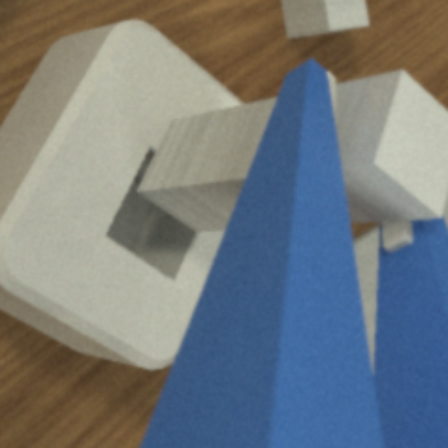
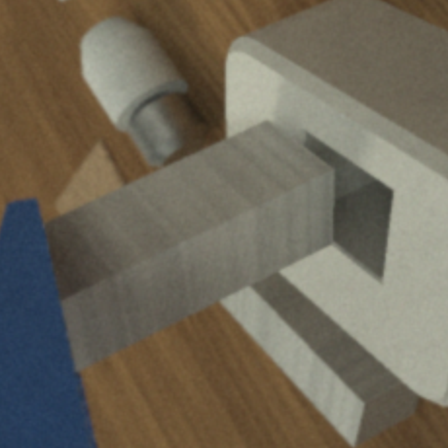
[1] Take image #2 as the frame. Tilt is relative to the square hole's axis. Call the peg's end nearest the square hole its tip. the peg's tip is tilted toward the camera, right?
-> yes
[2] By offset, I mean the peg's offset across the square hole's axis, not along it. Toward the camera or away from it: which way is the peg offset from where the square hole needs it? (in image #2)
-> Away
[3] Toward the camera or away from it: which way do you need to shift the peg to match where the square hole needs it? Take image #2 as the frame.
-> Toward
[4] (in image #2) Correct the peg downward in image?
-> Yes
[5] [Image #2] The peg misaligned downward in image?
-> No
